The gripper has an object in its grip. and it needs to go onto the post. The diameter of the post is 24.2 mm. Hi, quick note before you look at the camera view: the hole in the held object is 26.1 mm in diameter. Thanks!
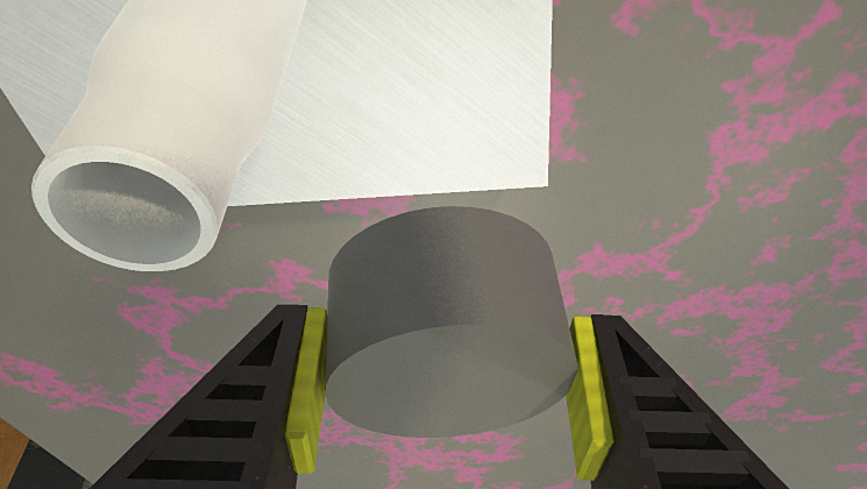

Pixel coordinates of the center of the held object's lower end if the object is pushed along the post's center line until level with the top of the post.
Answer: (442, 228)
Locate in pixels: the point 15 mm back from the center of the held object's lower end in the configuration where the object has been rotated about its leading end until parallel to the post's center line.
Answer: (440, 378)
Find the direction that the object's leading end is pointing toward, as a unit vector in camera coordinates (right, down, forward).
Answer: [-0.09, -0.77, 0.63]
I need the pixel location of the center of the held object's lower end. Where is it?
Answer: (441, 276)
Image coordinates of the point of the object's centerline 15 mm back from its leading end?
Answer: (452, 384)
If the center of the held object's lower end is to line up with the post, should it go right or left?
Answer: Left
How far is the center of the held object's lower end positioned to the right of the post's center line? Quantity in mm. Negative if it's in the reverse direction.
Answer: 42
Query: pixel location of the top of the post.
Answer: (126, 216)
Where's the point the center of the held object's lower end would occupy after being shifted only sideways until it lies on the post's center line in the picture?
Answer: (103, 265)
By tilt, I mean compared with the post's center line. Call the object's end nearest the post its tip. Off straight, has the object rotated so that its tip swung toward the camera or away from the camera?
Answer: Toward the camera
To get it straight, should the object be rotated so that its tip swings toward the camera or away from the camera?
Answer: Away from the camera
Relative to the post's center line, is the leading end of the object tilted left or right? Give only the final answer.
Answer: Left
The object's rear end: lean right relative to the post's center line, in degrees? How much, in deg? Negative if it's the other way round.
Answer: 7
